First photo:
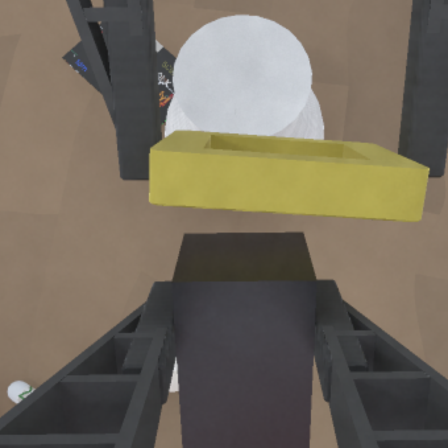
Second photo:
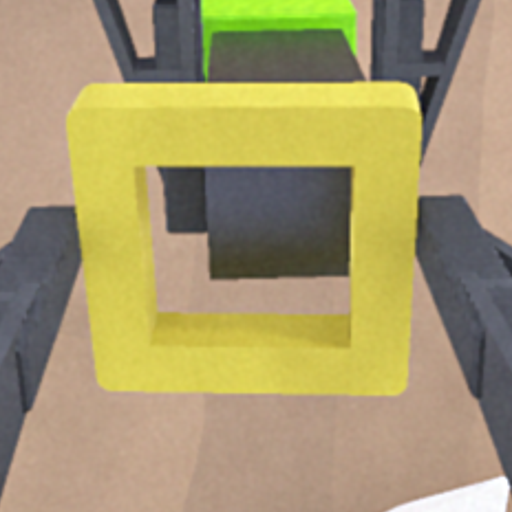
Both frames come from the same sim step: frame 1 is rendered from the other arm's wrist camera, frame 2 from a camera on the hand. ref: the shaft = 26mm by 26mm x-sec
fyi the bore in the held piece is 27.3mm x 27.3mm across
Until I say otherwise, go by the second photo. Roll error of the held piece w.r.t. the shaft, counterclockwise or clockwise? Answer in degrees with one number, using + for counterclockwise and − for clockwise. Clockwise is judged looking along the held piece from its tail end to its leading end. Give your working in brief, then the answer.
Across its leading end, its midline runs from (94, 229) to (409, 230)
Matched to the shaft, that would run from (94, 229) to (409, 230)
So it's rolled about 0°
Answer: 0
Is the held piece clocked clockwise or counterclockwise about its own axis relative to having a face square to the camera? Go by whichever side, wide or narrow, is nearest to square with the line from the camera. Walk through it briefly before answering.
Across its leading end, its midline runs from (94, 229) to (409, 230)
Square to the camera, that would run from (94, 210) to (406, 249)
So it's rolled about 8° counterclockwise
Answer: Counterclockwise
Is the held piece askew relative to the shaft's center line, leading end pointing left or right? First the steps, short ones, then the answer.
Leading end at (250, 230)
10 mm back along its center line: (245, 268)
If it were straight, that would be at (251, 260)
The difference has a component of 6.6 px left
At about 7.86 px/mm, that's 6.6 / 7.86 = 0.8 mm
Its tail end leans asin(0.8 / 10) = 5° that way, so its leading end points right
Answer: Right
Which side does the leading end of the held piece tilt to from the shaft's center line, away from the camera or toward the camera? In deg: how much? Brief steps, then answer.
If it were straight, the held piece would be seen about 23° from end-on
It's seen about 29° from end-on
Its tail end leans 29 - 23 = 6° away from the camera, so its leading end points toward the camera
Answer: Toward, 6 deg
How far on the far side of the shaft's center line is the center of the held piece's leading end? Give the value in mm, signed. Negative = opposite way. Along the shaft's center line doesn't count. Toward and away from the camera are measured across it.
-1.2
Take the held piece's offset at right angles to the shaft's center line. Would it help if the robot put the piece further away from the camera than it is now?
Yes
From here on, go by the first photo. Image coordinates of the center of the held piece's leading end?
(278, 191)
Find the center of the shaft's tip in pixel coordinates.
(244, 254)
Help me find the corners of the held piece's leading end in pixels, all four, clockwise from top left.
(175, 168), (368, 181), (424, 223), (147, 205)
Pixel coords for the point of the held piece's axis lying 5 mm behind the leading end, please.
(280, 164)
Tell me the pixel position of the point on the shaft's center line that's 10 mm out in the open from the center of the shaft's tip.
(243, 205)
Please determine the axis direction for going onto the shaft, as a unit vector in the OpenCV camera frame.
[0.01, 0.91, 0.42]
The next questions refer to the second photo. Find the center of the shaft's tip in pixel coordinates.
(293, 199)
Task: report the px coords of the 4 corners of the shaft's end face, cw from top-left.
(202, 118), (382, 113), (378, 275), (209, 280)
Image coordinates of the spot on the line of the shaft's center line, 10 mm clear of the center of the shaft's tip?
(297, 225)
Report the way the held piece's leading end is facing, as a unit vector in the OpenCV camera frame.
[0.06, -0.46, 0.89]
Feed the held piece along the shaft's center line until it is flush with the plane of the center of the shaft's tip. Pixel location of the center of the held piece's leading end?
(249, 195)
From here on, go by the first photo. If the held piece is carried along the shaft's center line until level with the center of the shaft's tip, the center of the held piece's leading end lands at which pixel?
(277, 255)
